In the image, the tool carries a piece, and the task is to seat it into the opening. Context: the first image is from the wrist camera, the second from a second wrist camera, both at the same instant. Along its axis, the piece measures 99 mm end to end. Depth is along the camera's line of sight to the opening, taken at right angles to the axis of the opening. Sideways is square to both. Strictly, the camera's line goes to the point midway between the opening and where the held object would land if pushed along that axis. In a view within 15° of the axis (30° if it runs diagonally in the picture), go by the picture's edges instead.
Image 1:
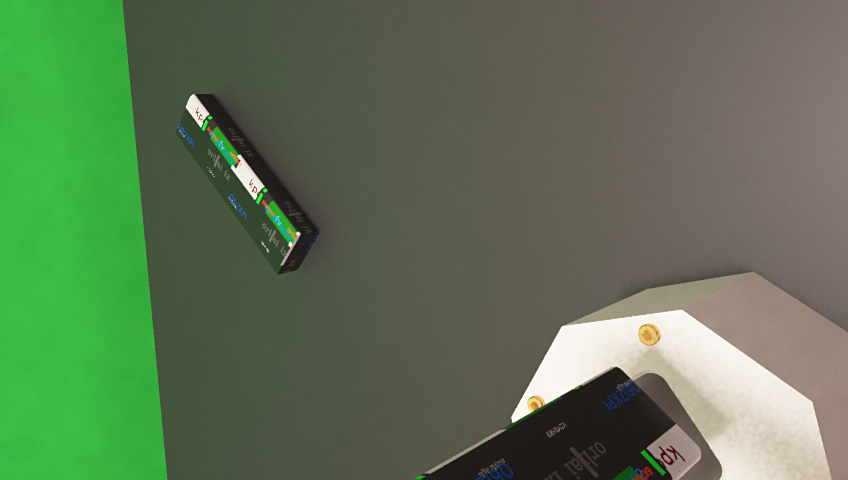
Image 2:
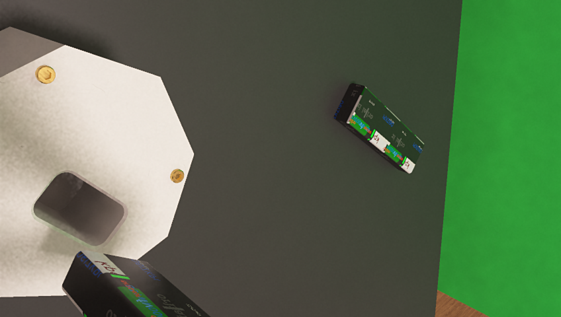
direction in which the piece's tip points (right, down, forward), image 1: [0.64, -0.14, 0.76]
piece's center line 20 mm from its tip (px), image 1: (598, 456)
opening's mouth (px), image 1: (663, 435)
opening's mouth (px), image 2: (82, 211)
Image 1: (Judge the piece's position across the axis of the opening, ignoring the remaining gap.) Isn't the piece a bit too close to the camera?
Yes
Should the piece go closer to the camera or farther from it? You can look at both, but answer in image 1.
Farther
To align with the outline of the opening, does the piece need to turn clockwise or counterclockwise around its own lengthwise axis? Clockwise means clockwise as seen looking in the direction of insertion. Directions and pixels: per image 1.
clockwise
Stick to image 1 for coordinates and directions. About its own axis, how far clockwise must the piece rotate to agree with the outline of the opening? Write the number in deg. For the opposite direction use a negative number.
14
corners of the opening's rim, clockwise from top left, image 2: (63, 168), (130, 210), (100, 250), (28, 213)
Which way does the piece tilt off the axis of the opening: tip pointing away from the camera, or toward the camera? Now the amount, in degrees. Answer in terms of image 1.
0°
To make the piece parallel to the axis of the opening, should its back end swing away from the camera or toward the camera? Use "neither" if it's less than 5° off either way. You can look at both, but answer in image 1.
neither
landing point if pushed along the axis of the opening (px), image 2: (77, 245)
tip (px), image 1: (640, 425)
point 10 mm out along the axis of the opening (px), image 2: (95, 222)
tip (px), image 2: (108, 276)
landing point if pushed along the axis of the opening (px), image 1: (681, 394)
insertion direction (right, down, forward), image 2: [-0.67, -0.28, 0.69]
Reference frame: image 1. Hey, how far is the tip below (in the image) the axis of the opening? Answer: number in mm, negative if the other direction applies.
-5
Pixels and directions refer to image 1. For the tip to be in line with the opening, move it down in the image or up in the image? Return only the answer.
down
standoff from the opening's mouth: 24 mm
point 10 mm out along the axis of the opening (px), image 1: (647, 449)
